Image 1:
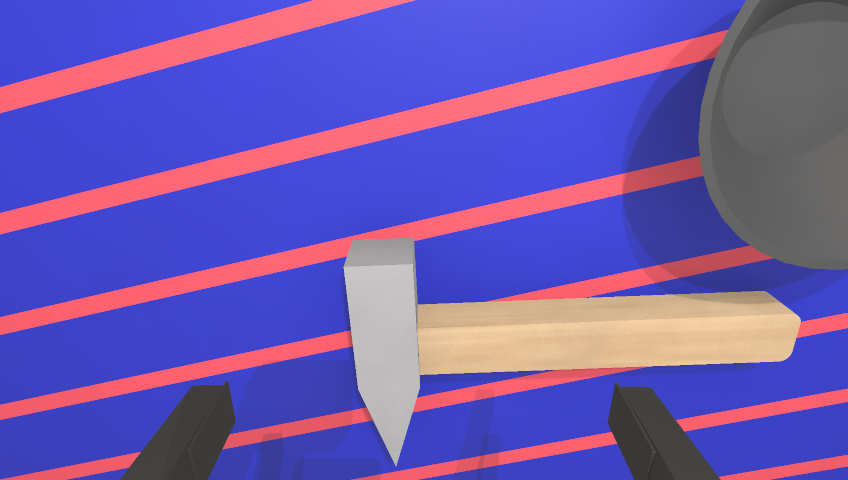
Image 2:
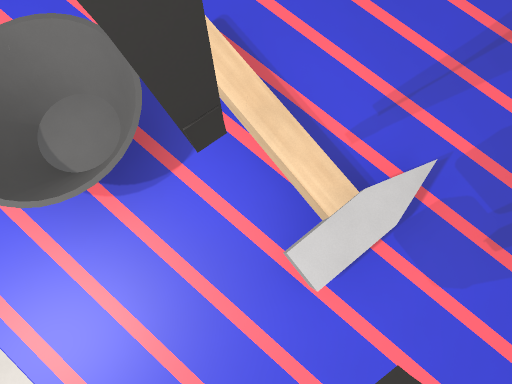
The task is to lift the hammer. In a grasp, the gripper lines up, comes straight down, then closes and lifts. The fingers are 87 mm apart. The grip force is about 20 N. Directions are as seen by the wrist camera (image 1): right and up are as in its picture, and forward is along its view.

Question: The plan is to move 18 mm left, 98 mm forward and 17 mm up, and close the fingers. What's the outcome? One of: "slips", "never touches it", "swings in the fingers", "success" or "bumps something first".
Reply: success

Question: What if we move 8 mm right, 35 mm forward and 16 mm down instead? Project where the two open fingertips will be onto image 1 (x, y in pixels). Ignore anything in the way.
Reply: (304, 416) and (593, 417)

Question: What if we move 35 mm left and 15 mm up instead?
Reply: (81, 336) and (460, 337)

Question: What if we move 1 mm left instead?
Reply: (226, 401) and (604, 402)

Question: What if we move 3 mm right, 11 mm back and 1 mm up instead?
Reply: (226, 415) and (644, 416)

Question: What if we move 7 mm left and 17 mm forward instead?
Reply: (231, 380) and (560, 381)
